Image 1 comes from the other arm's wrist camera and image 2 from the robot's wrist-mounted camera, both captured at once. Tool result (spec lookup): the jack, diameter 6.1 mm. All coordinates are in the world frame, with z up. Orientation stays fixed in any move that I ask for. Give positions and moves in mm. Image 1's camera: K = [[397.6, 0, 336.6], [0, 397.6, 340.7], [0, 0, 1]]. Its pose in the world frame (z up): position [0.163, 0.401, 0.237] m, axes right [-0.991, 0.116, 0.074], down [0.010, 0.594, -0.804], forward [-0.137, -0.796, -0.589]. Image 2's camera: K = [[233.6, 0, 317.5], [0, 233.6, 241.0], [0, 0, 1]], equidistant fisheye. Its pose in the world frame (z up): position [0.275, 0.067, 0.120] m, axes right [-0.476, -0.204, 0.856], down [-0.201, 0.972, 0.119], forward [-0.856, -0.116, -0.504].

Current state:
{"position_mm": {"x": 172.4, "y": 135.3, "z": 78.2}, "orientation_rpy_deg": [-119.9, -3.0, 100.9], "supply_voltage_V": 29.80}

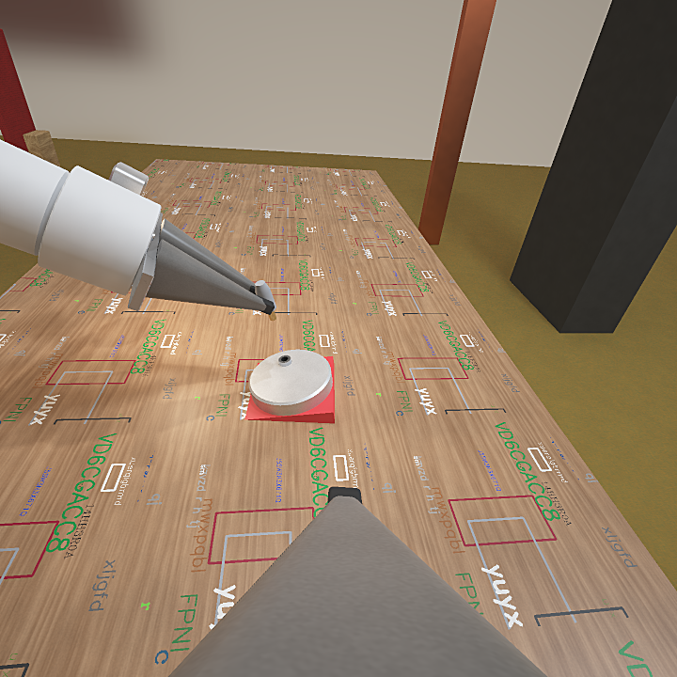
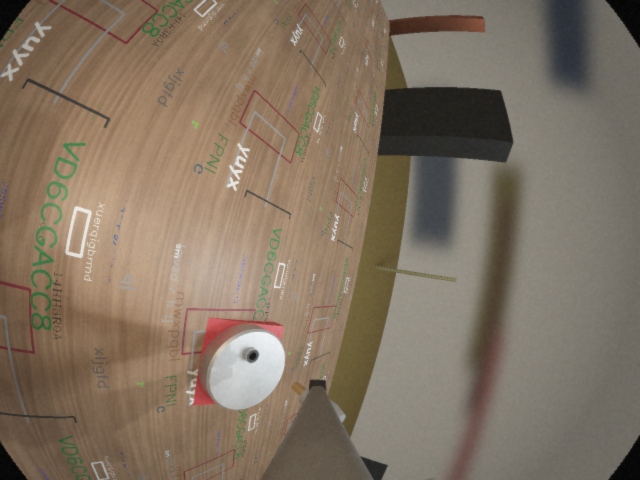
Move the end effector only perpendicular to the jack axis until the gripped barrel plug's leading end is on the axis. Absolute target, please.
{"x": 171.3, "y": 135.1, "z": 78.4}
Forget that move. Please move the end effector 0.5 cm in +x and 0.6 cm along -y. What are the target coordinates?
{"x": 177.4, "y": 129.3, "z": 78.2}
